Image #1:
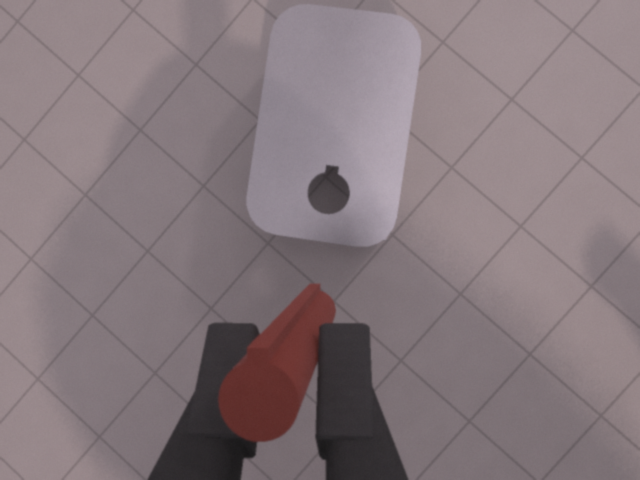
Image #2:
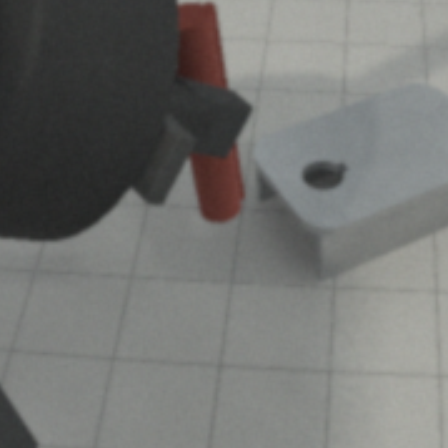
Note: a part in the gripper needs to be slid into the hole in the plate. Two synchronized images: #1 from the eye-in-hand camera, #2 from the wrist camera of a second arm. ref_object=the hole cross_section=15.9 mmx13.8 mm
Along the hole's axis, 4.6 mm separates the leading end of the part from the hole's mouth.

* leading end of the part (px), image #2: [220, 208]

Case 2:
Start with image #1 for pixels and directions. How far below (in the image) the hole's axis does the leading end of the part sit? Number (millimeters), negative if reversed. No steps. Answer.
37

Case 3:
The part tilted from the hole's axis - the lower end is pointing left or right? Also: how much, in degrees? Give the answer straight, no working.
3° right

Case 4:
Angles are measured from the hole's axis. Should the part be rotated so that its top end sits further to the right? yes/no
yes
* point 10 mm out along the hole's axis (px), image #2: [323, 152]
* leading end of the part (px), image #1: [315, 310]

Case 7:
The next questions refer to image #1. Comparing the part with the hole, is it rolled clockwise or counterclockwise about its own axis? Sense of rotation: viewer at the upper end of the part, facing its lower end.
counterclockwise

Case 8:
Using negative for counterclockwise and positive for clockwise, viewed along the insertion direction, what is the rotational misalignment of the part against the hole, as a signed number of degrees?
-9°
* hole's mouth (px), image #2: [322, 175]
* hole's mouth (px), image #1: [328, 192]
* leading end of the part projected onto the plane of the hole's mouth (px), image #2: [221, 218]
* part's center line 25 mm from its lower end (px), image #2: [209, 147]
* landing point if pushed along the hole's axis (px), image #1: [316, 308]
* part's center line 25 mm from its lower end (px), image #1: [303, 329]

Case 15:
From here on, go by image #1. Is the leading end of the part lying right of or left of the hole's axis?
left

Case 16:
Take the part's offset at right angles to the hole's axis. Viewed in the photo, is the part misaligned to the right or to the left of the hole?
Left
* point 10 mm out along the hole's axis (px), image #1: [327, 189]

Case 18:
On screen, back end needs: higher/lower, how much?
Higher, 3°

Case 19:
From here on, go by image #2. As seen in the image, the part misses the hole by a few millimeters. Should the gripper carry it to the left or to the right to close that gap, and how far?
To the right, 33 mm

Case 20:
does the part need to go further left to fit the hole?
no

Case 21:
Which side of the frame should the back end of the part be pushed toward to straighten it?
Right
